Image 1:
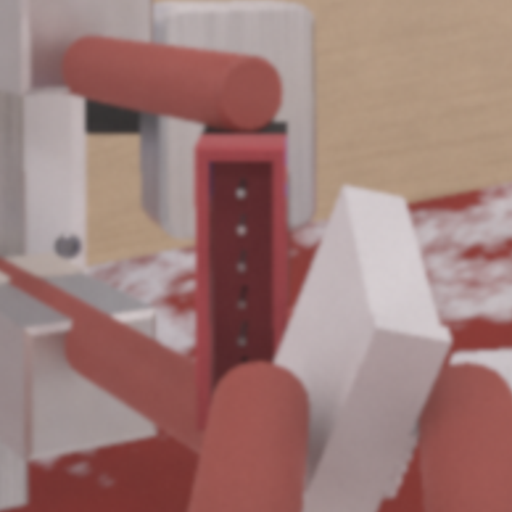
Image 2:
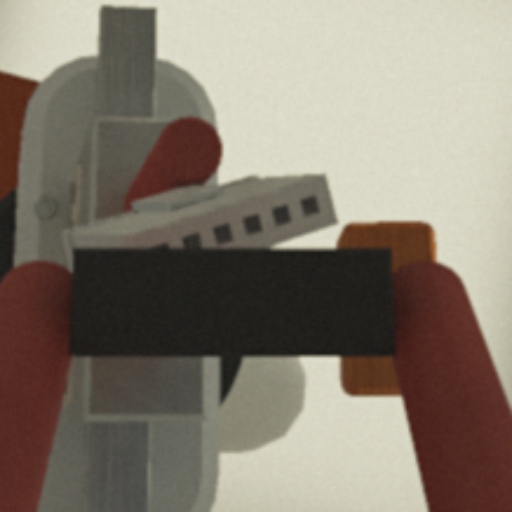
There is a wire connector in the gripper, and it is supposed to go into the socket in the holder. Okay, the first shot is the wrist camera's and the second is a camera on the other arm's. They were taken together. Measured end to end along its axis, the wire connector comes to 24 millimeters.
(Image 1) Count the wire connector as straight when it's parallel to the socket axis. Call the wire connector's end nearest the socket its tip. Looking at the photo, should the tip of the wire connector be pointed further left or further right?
It should be pointed further right.

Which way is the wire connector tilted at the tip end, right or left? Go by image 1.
Left

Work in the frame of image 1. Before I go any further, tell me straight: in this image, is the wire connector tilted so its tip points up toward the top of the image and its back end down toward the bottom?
Yes

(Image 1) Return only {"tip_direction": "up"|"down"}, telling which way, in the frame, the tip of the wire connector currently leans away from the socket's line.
{"tip_direction": "up"}

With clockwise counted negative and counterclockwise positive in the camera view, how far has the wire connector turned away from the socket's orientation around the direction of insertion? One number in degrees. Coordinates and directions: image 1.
-17.0°

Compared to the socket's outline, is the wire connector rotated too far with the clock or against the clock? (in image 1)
with

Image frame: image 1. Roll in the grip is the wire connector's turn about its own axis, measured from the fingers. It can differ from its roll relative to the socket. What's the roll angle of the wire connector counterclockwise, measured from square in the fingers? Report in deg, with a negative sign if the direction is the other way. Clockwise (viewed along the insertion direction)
-19.0
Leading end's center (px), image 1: [330, 297]
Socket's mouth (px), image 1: [241, 289]
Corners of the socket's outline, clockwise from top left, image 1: [207, 161], [272, 160], [274, 416], [209, 417]
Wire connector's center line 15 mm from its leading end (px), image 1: [348, 394]
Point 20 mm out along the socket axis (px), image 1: [233, 337]
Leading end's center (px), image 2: [238, 229]
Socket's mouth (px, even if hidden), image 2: [232, 309]
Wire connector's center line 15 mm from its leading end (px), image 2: [190, 228]
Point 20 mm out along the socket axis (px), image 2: [232, 315]
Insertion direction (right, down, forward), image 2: [0.00, -0.31, -0.95]
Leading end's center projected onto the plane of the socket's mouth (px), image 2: [238, 223]
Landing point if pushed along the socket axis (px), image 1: [329, 281]

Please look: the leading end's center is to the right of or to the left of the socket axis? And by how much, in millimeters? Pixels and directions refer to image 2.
0.7 mm right

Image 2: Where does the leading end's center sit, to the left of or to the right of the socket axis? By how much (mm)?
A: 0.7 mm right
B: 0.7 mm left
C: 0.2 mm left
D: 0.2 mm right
A

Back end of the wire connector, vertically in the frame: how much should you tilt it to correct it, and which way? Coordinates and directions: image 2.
5.3°, down

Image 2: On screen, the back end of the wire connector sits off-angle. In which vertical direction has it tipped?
Up
